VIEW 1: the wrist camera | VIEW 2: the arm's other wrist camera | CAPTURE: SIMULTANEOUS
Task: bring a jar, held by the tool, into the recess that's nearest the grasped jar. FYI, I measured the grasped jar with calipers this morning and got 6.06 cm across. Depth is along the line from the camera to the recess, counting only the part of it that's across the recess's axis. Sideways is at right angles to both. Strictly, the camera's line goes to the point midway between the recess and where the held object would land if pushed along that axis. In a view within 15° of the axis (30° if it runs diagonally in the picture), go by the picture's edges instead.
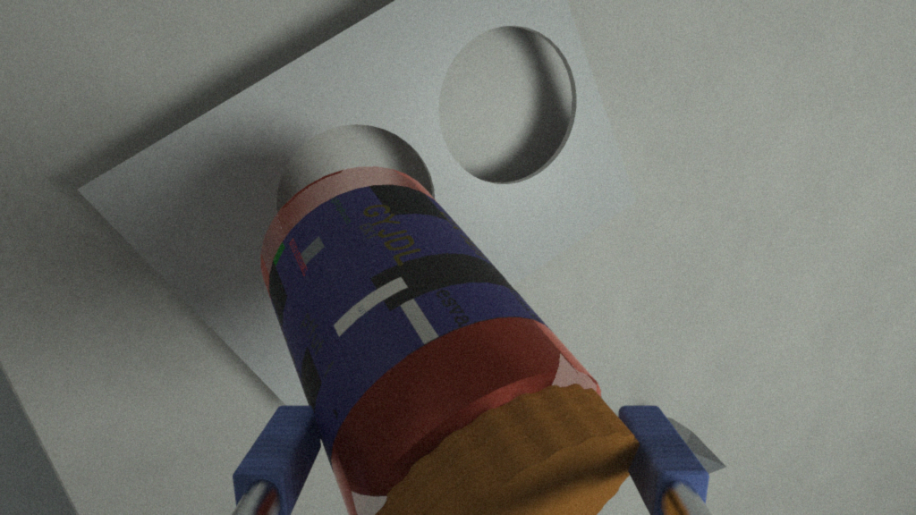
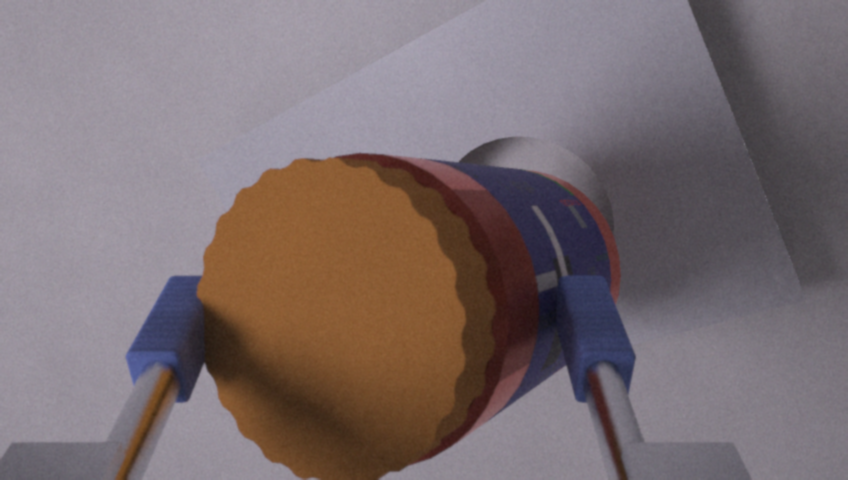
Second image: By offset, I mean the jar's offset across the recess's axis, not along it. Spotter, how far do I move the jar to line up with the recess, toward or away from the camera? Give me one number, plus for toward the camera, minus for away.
-6 mm

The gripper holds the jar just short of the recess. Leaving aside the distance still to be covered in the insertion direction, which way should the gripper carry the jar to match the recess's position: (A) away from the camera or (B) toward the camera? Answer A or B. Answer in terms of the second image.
A

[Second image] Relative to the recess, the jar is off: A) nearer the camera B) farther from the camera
A

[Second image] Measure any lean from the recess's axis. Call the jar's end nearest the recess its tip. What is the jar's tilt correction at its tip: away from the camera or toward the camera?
The tip needs 13° toward the camera.

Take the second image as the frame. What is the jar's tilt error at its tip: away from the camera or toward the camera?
The tip is off by 13° away from the camera.

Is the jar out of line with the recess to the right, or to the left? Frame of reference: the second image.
right

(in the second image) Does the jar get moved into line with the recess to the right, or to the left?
left

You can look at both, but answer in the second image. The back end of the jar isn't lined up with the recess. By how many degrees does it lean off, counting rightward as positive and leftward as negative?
-16°

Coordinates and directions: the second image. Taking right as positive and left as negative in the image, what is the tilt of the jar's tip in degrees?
16°
